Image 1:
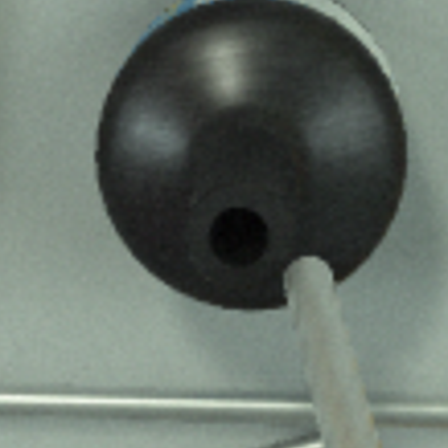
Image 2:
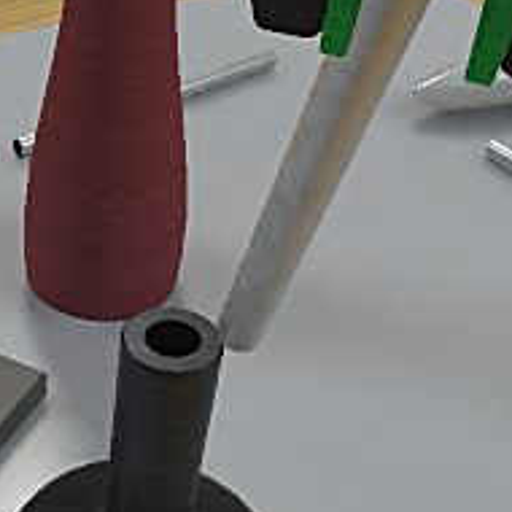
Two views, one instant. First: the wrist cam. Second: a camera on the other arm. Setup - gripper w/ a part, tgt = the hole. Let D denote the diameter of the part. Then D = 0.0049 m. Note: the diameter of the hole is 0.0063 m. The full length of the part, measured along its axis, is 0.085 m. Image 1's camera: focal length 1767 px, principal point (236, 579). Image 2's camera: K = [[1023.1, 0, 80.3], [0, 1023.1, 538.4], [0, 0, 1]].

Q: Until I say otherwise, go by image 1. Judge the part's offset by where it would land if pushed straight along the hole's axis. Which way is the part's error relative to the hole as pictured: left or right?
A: Right

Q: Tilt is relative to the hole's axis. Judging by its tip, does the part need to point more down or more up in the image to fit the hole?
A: down

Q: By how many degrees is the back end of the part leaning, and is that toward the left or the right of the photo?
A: 8°, toward the right.

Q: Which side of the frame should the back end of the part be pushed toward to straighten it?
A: Left

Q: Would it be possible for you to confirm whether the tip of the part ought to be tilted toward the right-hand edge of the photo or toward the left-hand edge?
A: It ought to be tilted toward the right-hand edge.

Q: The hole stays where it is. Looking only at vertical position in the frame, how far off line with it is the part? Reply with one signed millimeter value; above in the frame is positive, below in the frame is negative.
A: -2.8 mm

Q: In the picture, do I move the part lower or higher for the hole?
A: Move it higher in the picture.

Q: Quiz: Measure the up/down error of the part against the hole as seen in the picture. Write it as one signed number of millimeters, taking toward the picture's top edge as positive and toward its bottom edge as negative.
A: -2.8 mm
